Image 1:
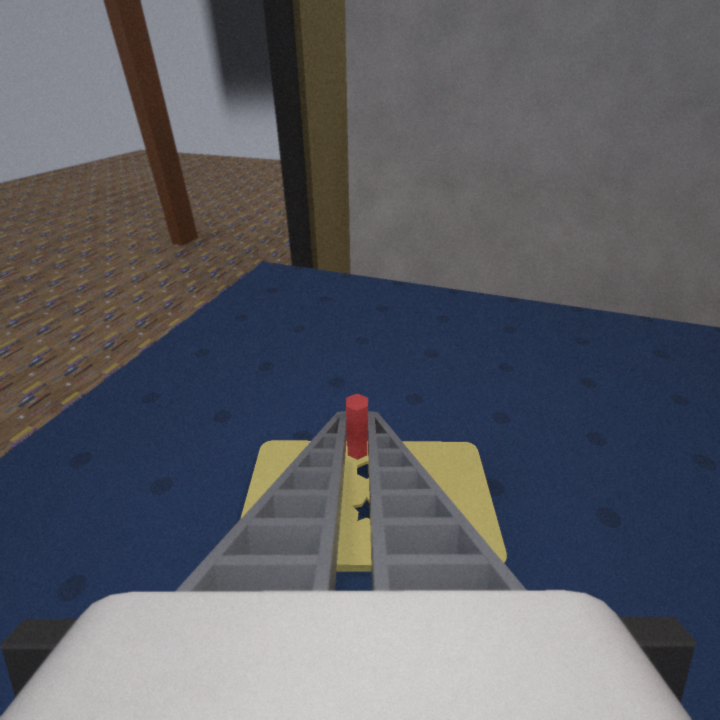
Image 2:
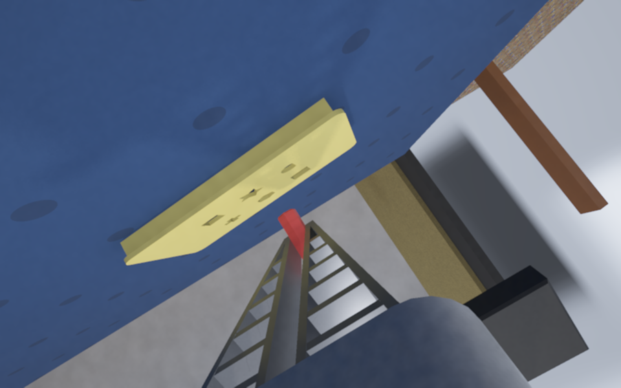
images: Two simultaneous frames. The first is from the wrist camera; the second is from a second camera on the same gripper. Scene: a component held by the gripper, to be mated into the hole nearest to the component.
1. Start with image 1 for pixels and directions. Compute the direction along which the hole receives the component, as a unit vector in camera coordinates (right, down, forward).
[0.00, 0.80, 0.60]
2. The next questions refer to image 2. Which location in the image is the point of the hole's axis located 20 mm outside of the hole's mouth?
(286, 229)
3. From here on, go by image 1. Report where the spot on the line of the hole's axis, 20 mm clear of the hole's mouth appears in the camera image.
(367, 441)
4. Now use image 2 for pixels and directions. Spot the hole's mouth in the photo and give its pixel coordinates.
(266, 196)
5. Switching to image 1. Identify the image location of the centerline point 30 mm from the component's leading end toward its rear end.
(357, 403)
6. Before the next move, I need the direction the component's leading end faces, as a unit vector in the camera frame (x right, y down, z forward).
[0.00, 0.80, 0.60]
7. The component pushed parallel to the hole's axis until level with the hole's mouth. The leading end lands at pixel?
(357, 469)
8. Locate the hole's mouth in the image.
(366, 469)
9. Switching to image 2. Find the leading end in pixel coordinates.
(285, 212)
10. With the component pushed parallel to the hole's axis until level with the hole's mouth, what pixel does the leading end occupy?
(273, 192)
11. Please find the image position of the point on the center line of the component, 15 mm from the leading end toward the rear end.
(301, 238)
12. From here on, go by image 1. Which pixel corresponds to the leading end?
(357, 452)
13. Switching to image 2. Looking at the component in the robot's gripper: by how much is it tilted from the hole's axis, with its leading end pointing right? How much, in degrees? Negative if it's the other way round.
0
